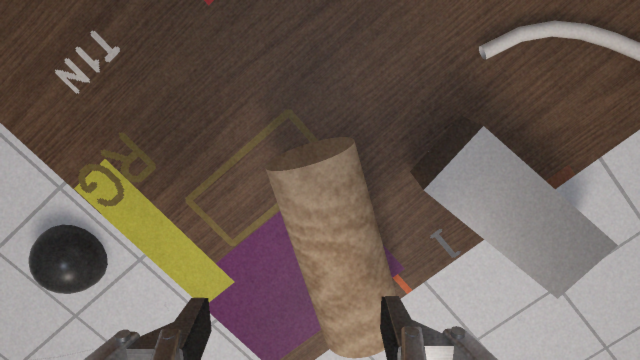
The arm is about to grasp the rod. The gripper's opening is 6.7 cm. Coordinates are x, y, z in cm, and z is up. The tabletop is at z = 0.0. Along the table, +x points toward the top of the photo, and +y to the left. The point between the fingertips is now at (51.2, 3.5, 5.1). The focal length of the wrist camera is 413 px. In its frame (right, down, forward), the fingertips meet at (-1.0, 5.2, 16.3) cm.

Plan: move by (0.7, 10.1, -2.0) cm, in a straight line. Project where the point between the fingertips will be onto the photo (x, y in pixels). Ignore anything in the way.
(64, 271)

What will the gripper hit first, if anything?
Nothing

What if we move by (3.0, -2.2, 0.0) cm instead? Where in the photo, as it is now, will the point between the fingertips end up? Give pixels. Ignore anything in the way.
(353, 244)

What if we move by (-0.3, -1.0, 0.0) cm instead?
(321, 319)

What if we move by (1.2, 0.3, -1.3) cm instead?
(290, 268)

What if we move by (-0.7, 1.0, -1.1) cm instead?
(274, 311)

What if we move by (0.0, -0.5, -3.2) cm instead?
(308, 271)

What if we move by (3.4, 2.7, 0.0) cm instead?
(220, 234)

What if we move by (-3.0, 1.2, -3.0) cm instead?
(274, 327)
